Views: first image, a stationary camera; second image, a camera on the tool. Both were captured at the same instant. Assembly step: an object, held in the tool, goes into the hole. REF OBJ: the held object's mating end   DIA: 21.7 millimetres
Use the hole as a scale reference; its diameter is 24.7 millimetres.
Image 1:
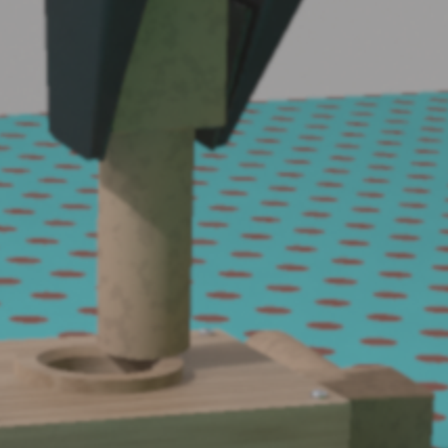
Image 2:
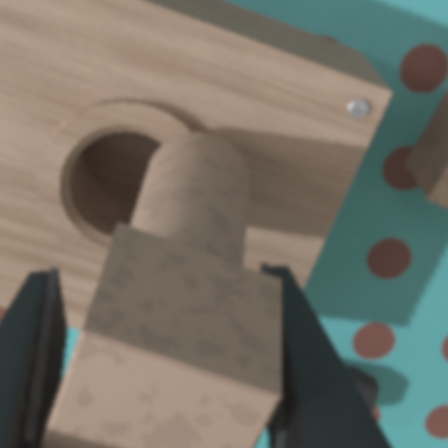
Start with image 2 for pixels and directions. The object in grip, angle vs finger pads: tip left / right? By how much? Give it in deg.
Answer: 5.0 deg right

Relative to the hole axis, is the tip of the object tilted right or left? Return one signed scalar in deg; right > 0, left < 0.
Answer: 4.6

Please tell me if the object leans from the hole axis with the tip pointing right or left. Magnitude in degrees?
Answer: 4.6 deg right

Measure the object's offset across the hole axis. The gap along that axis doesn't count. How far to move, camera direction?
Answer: 4 mm away from the camera.

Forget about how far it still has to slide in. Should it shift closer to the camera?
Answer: No

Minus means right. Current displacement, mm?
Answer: -15 mm

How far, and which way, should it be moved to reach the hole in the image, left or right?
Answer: 15 mm left

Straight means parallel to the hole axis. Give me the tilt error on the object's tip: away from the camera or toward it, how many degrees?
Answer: Toward the camera, 4.3°

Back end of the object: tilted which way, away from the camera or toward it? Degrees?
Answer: Away from the camera, 4.3°
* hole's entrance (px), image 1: (99, 359)
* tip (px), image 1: (143, 343)
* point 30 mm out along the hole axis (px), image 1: (103, 231)
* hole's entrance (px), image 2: (126, 189)
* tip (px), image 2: (198, 180)
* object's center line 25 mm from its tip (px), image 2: (188, 233)
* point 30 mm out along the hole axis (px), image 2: (116, 245)
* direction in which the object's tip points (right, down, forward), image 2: [0.07, -0.51, 0.86]
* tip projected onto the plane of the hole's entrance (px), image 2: (198, 178)
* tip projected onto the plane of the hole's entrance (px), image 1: (143, 349)

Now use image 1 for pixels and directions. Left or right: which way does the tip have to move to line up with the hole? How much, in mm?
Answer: 10 mm left

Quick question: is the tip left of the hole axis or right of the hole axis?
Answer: right
